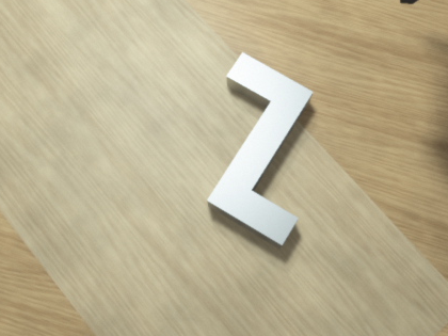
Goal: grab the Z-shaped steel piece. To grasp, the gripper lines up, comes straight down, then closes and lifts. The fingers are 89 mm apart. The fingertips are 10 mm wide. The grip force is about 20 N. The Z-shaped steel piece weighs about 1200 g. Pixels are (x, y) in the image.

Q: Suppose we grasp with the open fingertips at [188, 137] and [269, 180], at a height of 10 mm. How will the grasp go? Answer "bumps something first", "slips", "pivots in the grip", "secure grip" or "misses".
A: pivots in the grip
